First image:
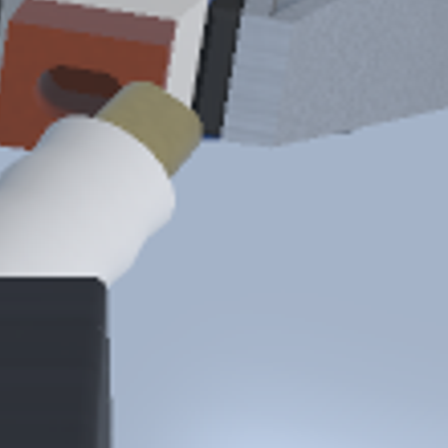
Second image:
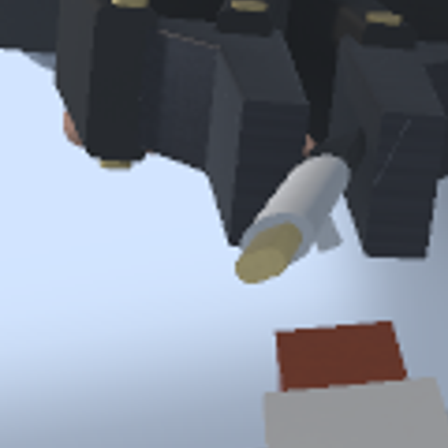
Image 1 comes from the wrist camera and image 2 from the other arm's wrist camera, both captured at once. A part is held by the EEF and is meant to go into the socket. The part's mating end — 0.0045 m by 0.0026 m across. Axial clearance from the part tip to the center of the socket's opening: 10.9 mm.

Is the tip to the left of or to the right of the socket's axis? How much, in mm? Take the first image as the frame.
right, 5 mm

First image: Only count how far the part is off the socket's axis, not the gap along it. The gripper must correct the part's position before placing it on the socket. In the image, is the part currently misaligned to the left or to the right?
To the right

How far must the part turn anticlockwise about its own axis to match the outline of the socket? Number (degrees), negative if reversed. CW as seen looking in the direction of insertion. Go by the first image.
23

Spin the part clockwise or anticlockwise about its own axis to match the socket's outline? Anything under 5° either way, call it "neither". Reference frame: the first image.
anticlockwise

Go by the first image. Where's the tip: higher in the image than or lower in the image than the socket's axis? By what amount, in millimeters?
higher, 1 mm

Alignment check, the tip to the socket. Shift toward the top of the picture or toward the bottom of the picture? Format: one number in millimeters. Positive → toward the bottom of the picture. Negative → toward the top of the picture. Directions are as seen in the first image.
1
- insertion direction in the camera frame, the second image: [0.10, 0.30, -0.95]
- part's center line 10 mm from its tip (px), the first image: [77, 207]
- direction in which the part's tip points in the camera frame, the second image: [-0.19, 0.08, -0.98]
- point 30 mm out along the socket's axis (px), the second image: [297, 175]
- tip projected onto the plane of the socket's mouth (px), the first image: [174, 68]
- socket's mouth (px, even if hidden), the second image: [335, 362]
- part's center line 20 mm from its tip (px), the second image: [306, 197]

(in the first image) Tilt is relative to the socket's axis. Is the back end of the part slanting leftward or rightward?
It slants leftward.
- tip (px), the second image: [260, 266]
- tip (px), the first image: [161, 116]
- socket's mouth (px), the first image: [79, 95]

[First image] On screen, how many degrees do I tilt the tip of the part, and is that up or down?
10°, down
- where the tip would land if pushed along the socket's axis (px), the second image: [270, 344]

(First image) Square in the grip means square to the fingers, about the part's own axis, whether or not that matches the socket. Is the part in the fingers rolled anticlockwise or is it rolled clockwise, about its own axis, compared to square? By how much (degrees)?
clockwise, 31°
